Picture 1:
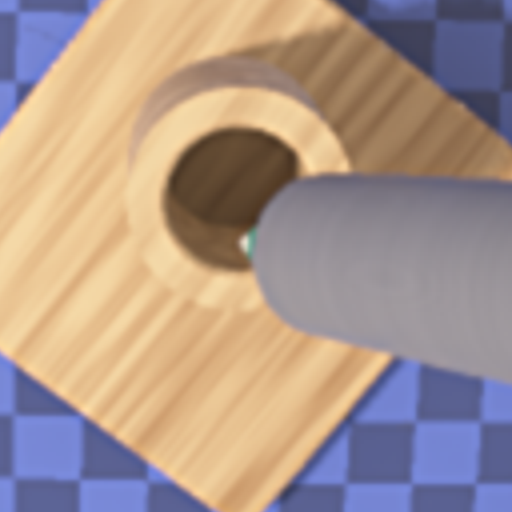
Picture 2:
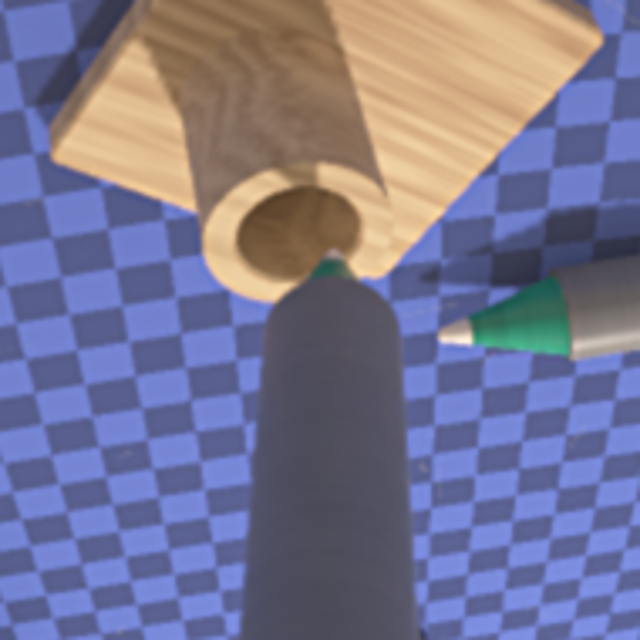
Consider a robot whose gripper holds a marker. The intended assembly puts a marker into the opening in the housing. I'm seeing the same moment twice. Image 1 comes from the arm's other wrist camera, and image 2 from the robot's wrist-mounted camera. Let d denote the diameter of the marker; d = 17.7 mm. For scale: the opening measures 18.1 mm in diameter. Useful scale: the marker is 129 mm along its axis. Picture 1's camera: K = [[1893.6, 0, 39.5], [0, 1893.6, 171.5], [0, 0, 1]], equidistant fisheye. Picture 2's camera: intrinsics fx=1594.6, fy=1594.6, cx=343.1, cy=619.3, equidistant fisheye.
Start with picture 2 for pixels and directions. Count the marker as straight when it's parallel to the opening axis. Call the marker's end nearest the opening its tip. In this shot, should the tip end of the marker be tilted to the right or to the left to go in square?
It should be tilted to the left.
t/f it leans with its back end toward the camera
true
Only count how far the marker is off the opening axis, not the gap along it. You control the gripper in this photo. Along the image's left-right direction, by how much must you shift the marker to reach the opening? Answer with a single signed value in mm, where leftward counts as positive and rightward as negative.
+4 mm
